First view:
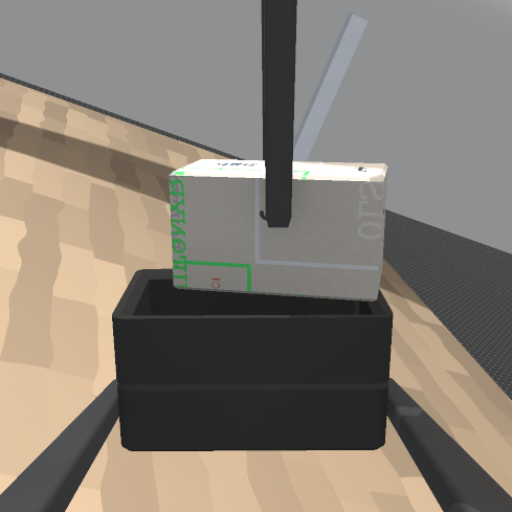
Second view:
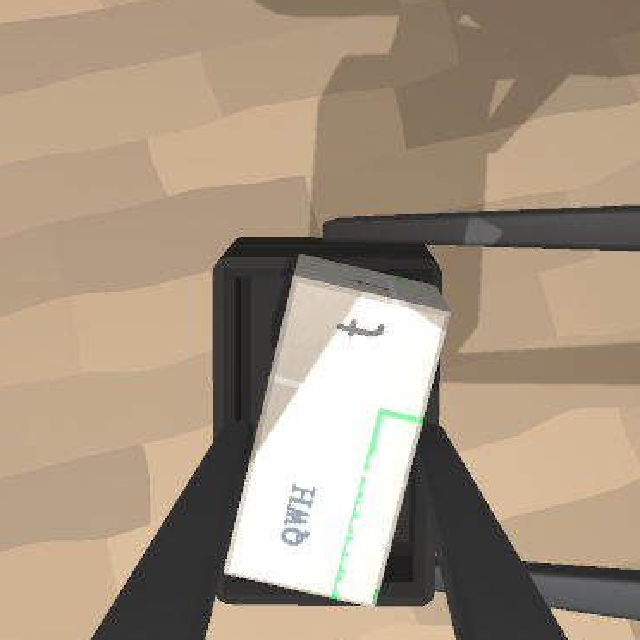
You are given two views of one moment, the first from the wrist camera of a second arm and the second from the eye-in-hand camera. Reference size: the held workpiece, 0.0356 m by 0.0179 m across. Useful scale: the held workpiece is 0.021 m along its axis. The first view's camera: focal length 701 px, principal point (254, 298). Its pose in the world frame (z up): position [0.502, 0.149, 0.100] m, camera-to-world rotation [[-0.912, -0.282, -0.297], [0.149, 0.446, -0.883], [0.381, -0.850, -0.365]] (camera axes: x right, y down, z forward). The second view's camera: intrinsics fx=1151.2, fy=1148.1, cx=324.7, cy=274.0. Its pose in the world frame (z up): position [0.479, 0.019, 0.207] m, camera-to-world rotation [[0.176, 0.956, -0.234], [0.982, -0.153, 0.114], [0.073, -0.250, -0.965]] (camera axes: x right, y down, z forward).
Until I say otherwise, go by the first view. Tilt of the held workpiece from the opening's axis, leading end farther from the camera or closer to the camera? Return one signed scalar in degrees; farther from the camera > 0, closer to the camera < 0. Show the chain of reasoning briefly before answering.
Leading end at (281, 281)
10 mm back along its center line: (282, 227)
If it were straight, that would be at (282, 227)
The difference has a component of 0.0 px closer to the camera
At about 1.24 px/mm, that's 0.0 / 1.24 = 0.0 mm
Its rear end leans asin(0.0 / 10) = 0° that way
So: 0
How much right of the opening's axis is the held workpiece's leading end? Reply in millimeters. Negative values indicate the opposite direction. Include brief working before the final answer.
Leading end at (281, 281), opening at (252, 290)
Gap along the axis ≈ 2.2 mm
Pushed straight in, it lands at (281, 292)
Its miss has a component of 29.0 px right
Scale that way ≈ 5.38 px/mm
Offset = 29.0 / 5.38 = 5.4 mm
So: 5.4
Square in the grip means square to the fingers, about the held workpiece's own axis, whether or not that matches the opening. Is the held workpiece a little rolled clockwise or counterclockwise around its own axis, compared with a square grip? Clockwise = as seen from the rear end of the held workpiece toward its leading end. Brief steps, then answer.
Across its leading end, its midline runs from (192, 275) to (376, 286)
Square in the fingers, that would run from (188, 281) to (375, 280)
So it's rolled about 13° clockwise
So: Clockwise
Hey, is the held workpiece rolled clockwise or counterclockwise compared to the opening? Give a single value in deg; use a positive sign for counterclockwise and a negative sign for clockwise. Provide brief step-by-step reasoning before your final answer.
Across its leading end, its midline runs from (192, 275) to (376, 286)
Matched to the opening, that would run from (188, 281) to (375, 280)
So it's rolled about 13° clockwise
So: -13
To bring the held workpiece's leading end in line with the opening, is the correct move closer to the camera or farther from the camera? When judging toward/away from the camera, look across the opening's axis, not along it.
Farther
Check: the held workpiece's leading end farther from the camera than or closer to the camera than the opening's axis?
Closer
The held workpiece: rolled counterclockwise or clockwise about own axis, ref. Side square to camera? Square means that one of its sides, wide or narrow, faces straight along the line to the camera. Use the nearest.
Clockwise
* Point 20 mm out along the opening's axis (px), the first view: (251, 183)
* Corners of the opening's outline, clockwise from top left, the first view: (148, 272), (355, 271), (376, 311), (129, 312)
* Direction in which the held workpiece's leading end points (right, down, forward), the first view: [0.00, 0.95, 0.32]
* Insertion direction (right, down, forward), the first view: [0.00, 0.95, 0.32]
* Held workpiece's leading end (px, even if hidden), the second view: (335, 400)
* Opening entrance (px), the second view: (325, 435)
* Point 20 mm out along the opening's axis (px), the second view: (324, 483)
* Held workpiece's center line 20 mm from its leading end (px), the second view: (335, 444)
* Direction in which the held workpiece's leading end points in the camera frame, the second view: [0.01, -0.14, 0.99]
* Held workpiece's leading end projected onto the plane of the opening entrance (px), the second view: (335, 396)
